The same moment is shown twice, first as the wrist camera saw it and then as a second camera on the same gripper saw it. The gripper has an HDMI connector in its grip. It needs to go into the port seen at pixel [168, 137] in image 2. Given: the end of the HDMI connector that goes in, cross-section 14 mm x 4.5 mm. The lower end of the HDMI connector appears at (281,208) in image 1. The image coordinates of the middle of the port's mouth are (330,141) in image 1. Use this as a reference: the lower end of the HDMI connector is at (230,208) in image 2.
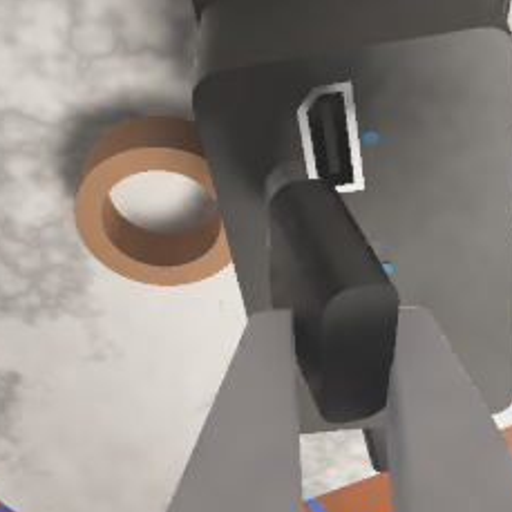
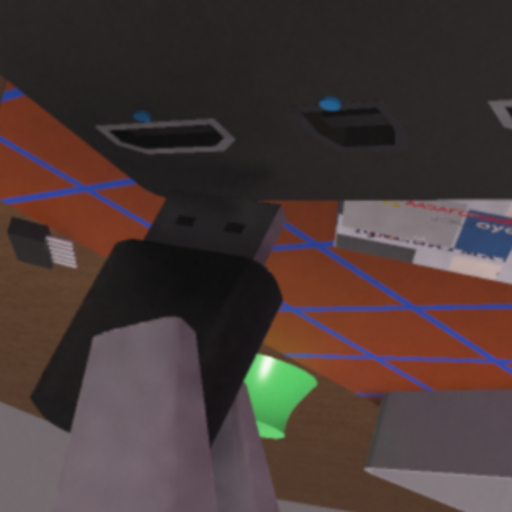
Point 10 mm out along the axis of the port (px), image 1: (333,187)
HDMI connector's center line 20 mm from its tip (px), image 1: (328,299)
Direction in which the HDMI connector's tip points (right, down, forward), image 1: [-0.23, -0.65, 0.73]
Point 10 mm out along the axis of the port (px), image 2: (144,218)
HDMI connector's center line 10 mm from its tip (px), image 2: (194,276)
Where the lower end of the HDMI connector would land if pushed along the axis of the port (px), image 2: (242,165)
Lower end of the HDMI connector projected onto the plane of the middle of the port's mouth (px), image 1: (281,184)

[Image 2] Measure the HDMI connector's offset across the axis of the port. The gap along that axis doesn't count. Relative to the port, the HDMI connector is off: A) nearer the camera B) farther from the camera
B

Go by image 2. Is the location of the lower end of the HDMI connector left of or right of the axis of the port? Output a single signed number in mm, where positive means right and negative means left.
9.0

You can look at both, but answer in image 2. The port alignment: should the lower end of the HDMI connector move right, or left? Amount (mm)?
9.0 mm left

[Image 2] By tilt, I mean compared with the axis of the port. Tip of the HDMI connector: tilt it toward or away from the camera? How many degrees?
Toward, 13°

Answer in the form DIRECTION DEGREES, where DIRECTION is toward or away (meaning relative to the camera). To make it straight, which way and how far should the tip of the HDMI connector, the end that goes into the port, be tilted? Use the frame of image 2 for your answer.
toward 13

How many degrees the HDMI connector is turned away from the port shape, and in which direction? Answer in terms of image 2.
9° clockwise

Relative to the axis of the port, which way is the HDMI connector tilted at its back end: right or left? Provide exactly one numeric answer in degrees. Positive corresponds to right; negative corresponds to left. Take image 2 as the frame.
-11

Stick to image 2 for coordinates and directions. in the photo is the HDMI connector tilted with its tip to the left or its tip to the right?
right

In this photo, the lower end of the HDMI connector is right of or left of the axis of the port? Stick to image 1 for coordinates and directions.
Left

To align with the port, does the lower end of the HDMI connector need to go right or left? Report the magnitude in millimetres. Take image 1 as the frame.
6.8 mm right
